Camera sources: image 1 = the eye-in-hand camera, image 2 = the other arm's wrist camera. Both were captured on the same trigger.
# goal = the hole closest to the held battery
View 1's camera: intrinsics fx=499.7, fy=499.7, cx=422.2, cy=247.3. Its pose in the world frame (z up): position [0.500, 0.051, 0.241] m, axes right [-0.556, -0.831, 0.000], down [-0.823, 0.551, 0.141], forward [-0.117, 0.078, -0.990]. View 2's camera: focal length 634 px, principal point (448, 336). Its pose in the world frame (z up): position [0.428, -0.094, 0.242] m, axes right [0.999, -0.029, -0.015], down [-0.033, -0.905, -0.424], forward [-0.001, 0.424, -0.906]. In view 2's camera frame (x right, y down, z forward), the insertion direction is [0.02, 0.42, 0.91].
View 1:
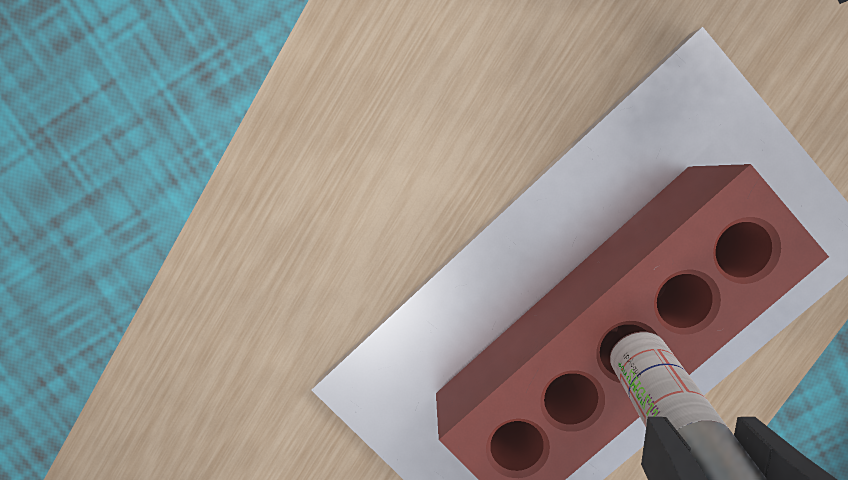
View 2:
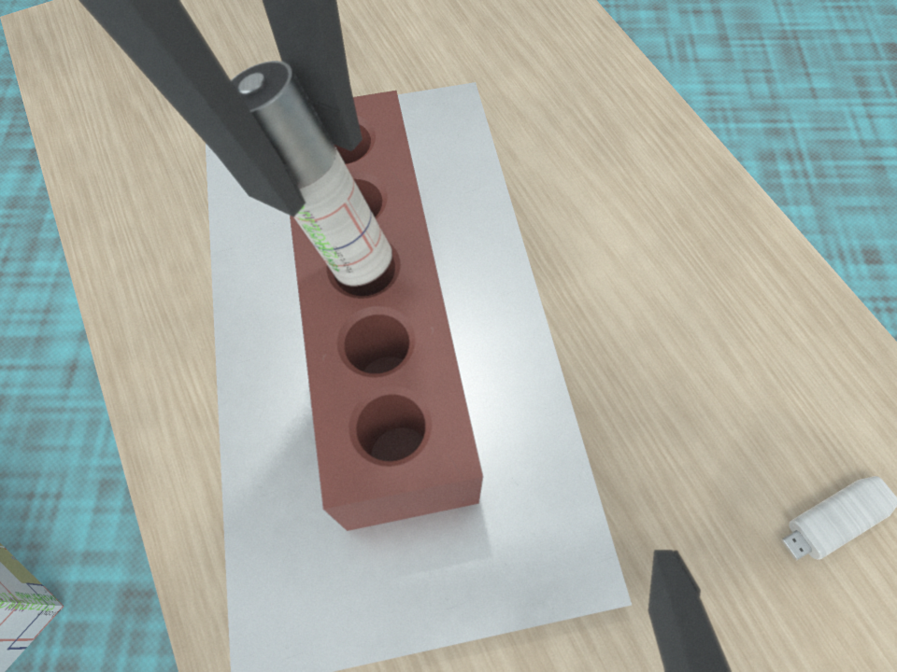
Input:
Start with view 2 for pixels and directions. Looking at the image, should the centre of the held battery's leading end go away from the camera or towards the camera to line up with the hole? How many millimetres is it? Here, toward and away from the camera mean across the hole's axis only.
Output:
Away, 1.6 mm
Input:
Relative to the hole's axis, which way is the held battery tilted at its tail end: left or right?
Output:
Left
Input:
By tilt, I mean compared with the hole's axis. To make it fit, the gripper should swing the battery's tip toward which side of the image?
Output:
Left
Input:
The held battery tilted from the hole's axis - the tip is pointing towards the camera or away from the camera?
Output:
Towards
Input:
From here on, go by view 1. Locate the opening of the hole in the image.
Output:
(629, 352)
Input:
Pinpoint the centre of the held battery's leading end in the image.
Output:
(637, 353)
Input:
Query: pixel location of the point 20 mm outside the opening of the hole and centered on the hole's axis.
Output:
(652, 372)
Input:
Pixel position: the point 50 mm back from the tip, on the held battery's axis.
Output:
(707, 462)
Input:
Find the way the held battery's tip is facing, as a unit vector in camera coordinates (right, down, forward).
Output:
[-0.02, -0.44, 0.90]
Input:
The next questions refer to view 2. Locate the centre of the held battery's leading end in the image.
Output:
(363, 261)
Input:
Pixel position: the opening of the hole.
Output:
(363, 266)
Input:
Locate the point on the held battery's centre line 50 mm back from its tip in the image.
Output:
(292, 148)
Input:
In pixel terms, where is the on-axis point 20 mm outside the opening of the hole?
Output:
(355, 233)
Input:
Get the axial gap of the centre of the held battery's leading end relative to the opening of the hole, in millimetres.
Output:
5.1 mm
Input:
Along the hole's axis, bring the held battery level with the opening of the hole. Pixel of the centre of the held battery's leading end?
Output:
(365, 269)
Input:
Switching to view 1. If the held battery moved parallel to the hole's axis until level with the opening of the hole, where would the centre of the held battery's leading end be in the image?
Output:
(631, 349)
